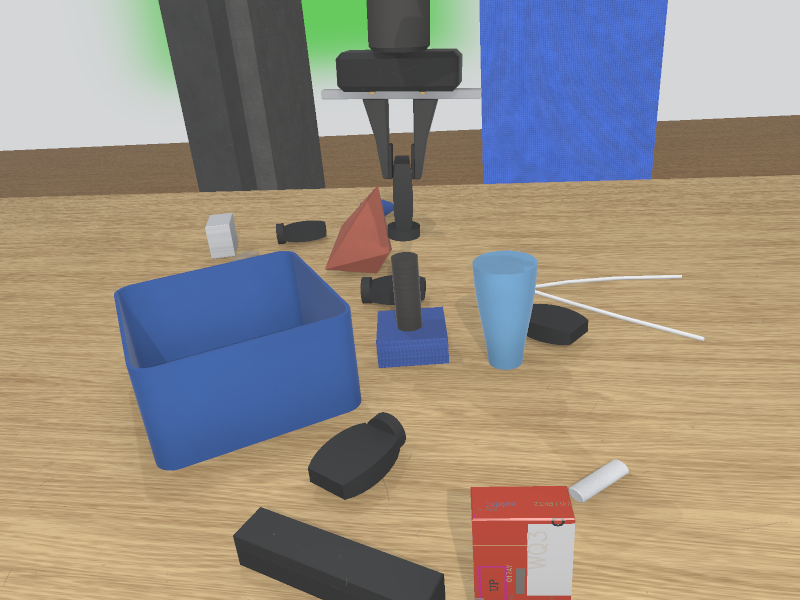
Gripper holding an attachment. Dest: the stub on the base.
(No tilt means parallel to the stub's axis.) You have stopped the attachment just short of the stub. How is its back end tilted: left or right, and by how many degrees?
Right, 3°
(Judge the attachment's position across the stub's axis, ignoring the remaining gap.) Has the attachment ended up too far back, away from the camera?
Yes
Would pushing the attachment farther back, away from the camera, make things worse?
Yes
